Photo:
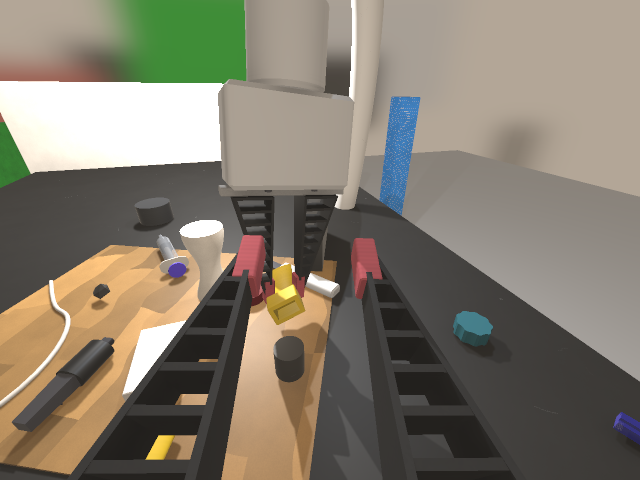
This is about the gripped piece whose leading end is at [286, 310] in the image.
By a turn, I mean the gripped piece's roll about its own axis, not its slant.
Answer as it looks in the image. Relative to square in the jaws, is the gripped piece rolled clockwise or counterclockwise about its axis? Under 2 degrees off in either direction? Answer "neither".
Counterclockwise

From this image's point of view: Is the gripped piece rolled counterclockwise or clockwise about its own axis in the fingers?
Counterclockwise
